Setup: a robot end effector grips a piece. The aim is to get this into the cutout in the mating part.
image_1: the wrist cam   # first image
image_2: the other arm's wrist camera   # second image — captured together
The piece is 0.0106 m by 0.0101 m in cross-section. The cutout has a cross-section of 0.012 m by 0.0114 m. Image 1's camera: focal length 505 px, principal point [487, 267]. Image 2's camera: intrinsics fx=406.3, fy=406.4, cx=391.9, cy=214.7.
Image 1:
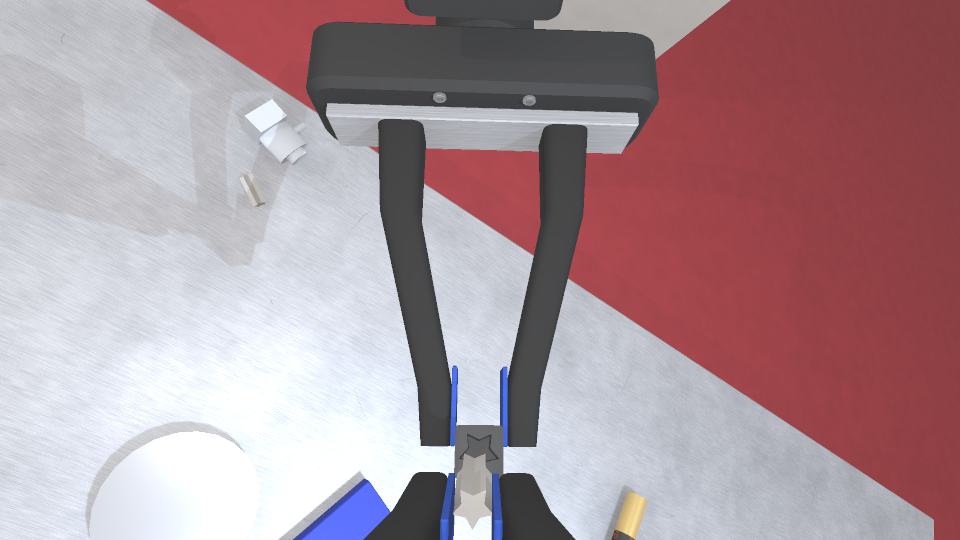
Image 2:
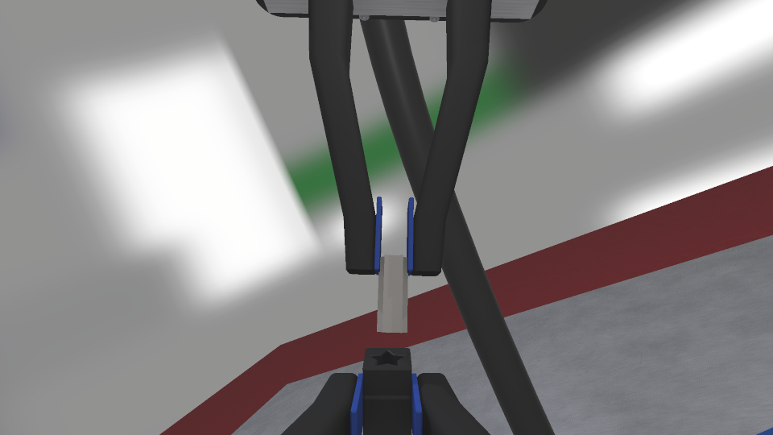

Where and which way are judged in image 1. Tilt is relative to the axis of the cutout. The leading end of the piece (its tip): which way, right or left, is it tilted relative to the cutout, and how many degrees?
Right, 2°

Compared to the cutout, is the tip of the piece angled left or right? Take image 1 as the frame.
Right.

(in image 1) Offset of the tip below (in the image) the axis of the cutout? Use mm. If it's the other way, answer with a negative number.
5

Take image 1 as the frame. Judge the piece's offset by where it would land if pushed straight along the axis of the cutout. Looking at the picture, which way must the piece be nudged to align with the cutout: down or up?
Up

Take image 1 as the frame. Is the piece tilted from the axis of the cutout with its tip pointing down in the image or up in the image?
Up

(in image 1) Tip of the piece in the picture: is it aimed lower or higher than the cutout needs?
higher
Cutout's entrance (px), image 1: [479, 451]
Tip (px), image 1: [474, 468]
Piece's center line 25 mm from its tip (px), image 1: [472, 505]
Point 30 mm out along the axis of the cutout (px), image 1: [481, 449]
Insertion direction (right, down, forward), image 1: [-0.04, 0.36, 0.93]
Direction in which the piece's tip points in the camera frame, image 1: [-0.01, 0.02, 1.00]
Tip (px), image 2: [392, 332]
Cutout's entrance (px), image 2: [387, 358]
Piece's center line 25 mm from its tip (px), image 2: [393, 260]
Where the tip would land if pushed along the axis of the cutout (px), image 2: [392, 351]
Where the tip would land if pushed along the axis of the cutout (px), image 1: [474, 468]
